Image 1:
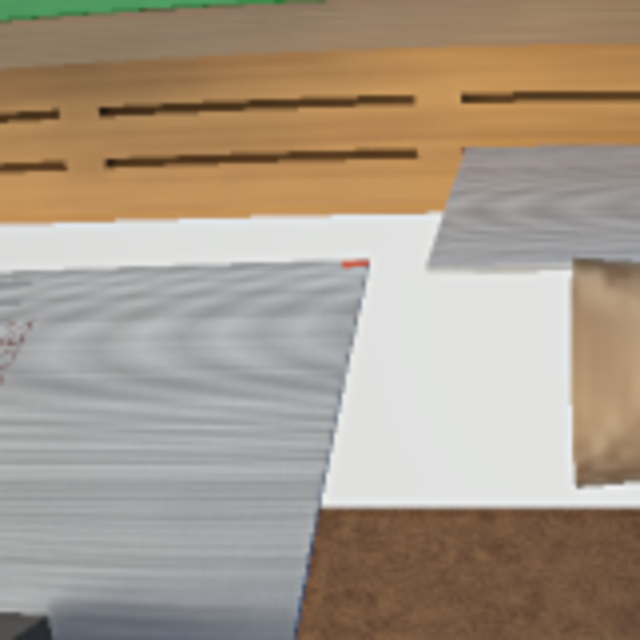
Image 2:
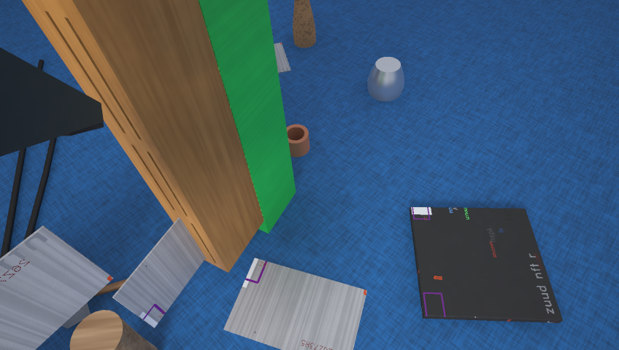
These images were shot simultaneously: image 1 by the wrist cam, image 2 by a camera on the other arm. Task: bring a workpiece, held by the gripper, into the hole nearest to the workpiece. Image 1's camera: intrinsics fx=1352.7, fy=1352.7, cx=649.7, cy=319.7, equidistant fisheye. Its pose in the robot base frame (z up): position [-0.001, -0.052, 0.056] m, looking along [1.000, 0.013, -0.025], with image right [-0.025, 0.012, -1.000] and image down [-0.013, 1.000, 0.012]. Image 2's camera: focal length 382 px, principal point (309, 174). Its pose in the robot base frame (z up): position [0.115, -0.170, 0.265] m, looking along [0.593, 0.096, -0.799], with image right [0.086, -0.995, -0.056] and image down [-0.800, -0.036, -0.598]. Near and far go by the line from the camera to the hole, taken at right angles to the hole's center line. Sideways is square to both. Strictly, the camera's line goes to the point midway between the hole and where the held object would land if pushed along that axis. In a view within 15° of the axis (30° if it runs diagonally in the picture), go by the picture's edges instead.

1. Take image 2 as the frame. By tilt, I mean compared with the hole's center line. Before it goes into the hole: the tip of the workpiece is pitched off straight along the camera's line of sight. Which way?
Toward the lens
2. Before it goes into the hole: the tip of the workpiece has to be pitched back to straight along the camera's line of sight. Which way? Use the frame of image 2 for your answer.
Away from the lens
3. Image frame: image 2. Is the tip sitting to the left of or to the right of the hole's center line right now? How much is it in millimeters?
1.4 mm left
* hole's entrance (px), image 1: (256, 157)
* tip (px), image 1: (177, 267)
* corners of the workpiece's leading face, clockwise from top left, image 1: (8, 270), (359, 258), (359, 264), (9, 276)
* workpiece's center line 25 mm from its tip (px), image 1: (131, 378)
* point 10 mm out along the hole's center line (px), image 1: (241, 176)
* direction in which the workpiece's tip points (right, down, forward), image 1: [-0.05, -0.57, 0.82]
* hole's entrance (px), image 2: (155, 181)
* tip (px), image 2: (83, 255)
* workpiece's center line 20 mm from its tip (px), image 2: (40, 291)
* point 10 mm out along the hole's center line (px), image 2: (141, 196)
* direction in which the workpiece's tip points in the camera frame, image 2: [0.63, -0.66, 0.42]
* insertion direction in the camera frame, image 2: [0.47, -0.72, 0.51]
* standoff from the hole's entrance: 45.1 mm
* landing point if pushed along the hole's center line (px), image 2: (153, 179)
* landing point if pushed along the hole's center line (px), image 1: (255, 166)
